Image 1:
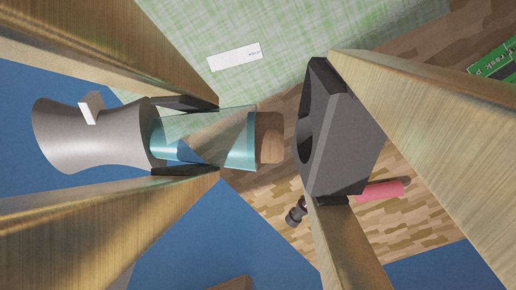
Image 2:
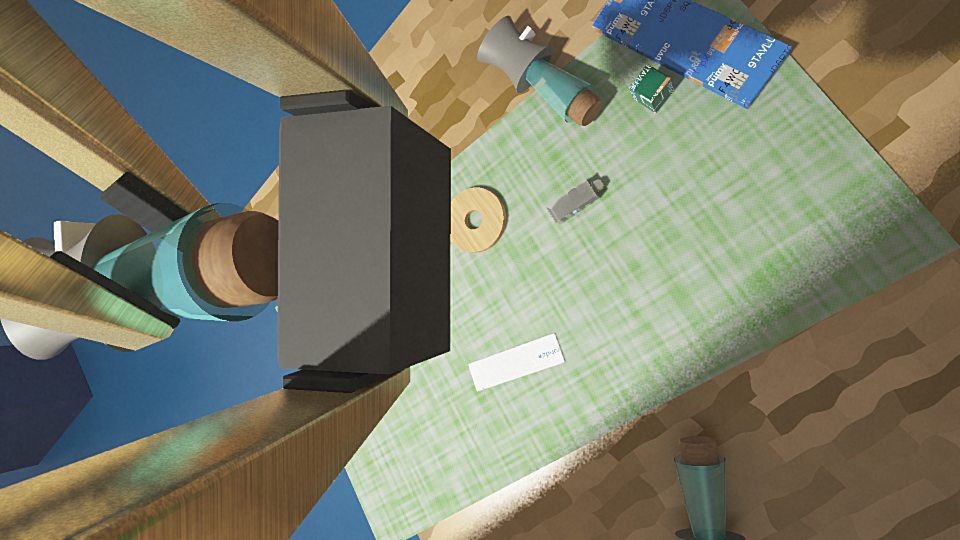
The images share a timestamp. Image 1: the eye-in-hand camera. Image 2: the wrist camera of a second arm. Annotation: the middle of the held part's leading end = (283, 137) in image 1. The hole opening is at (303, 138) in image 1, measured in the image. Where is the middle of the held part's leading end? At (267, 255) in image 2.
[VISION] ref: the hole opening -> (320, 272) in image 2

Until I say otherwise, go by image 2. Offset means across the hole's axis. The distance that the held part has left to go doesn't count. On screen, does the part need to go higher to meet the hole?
No
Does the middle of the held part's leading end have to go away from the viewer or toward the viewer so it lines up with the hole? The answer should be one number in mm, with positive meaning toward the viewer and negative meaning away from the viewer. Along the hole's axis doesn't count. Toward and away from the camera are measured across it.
-4
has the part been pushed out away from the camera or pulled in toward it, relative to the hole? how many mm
pulled in toward the camera, 4 mm
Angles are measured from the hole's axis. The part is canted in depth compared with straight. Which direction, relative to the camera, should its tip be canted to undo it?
Away from the camera
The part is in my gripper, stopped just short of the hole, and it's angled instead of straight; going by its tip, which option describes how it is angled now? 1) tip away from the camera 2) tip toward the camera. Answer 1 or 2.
2
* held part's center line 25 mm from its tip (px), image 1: (221, 137)
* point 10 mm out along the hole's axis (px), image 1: (280, 138)
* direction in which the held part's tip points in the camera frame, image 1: [1.00, 0.00, -0.05]
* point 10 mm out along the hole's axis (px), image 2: (282, 272)
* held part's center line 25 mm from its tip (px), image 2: (192, 269)
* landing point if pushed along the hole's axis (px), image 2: (308, 254)
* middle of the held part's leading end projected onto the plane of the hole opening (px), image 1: (308, 137)
